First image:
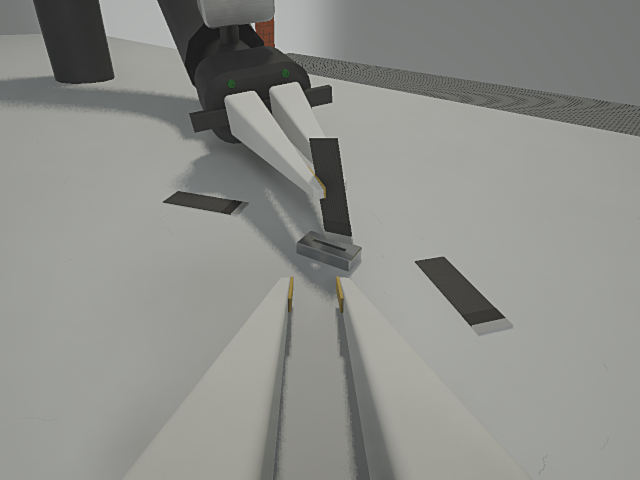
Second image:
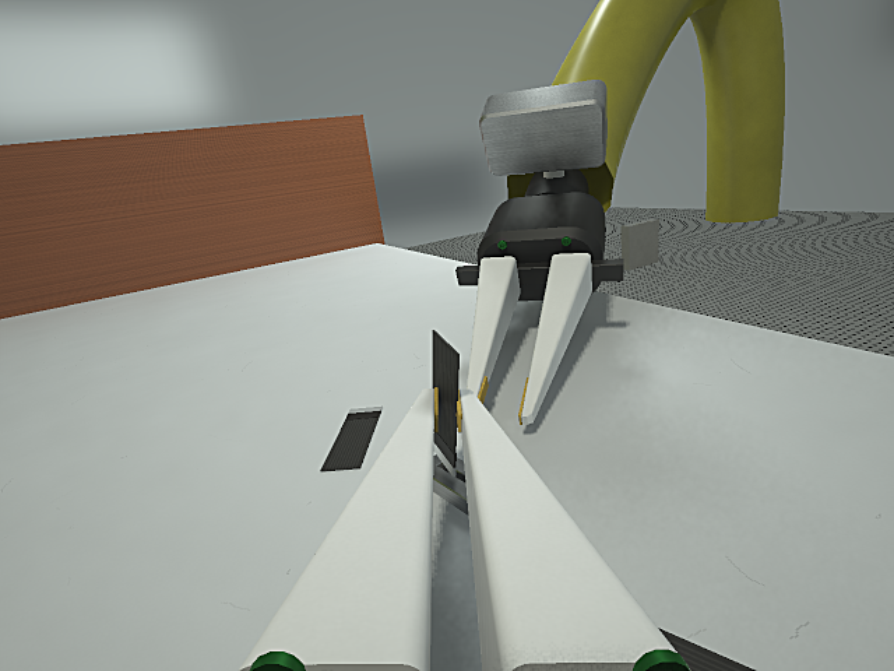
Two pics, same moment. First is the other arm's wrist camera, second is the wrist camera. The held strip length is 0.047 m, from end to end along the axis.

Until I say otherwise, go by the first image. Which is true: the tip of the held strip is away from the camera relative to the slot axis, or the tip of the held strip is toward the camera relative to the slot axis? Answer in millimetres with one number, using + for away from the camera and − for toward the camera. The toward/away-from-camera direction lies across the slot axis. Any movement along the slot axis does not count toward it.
-1.3
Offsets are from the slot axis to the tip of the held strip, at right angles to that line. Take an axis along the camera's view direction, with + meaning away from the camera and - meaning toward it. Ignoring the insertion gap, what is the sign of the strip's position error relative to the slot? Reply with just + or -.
-
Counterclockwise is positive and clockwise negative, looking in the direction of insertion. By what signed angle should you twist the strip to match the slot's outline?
+12°
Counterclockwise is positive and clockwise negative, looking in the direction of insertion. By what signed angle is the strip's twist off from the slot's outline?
-12°
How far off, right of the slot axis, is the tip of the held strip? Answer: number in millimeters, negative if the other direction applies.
4.6
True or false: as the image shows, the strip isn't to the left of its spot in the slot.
True
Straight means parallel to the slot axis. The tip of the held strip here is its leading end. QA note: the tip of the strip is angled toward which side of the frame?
Right
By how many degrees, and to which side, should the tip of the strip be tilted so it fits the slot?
12° to the left
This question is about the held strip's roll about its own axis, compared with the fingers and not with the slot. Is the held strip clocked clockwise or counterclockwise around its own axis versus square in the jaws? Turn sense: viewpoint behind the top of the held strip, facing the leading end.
Counterclockwise
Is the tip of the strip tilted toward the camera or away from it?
toward
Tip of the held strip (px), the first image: [339, 241]
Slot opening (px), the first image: [329, 244]
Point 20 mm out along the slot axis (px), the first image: [331, 206]
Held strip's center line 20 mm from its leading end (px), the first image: [332, 200]
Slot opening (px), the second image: [455, 472]
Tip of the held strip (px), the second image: [443, 461]
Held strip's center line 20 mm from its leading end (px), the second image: [444, 415]
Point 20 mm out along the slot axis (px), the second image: [447, 420]
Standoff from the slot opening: 2.9 mm
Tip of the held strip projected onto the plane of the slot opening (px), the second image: [444, 468]
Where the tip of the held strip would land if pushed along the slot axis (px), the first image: [338, 246]
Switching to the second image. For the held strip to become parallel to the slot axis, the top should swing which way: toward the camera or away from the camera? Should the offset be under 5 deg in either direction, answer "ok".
Away
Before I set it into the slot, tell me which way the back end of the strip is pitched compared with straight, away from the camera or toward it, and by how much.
Toward the camera by 11°
